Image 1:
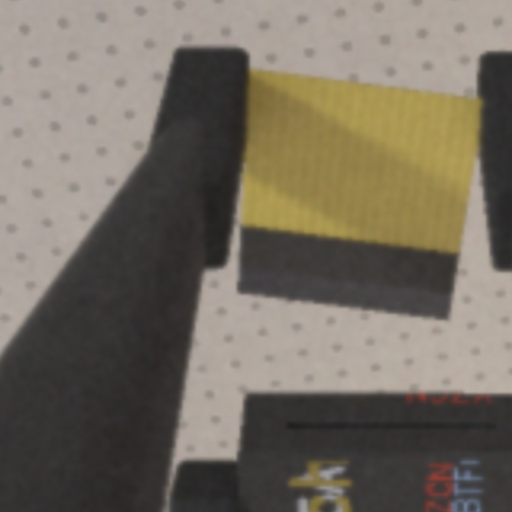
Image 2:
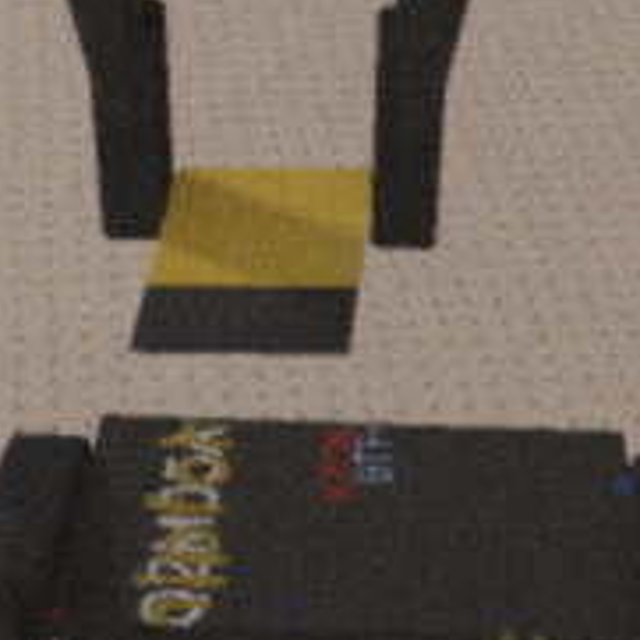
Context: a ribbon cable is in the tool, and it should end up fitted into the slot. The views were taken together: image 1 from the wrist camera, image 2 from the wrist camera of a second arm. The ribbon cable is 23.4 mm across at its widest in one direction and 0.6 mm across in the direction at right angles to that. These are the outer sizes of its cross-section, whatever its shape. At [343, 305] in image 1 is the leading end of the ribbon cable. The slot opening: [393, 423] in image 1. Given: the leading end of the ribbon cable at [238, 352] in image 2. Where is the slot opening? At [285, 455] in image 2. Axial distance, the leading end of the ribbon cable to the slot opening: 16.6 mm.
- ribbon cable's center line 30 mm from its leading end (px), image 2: [275, 171]
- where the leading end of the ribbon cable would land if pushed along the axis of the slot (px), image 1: [341, 423]
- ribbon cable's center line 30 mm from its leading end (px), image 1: [367, 87]

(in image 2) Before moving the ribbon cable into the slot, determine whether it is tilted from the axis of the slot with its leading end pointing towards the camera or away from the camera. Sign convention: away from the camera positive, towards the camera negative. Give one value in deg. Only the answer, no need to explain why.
9

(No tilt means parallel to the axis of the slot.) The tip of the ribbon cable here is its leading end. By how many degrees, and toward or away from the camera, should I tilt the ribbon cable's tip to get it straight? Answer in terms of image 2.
9 degrees, toward the camera.
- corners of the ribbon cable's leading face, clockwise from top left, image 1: [241, 289], [445, 316], [445, 320], [240, 293]

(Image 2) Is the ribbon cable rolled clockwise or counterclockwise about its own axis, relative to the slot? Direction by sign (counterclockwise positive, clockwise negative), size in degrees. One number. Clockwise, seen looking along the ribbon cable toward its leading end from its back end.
-5
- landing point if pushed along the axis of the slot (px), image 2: [224, 453]
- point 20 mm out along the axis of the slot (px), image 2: [296, 335]
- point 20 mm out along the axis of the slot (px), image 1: [397, 279]

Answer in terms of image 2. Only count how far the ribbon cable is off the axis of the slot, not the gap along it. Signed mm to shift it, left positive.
-6 mm

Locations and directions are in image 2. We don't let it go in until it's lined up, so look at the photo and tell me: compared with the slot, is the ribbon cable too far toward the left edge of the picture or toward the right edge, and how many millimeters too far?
Toward the left edge, 6 mm

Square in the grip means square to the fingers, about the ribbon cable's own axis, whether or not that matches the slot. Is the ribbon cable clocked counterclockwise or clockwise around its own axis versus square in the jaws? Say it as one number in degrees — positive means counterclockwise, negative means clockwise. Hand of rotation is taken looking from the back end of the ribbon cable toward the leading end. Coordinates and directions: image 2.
-6
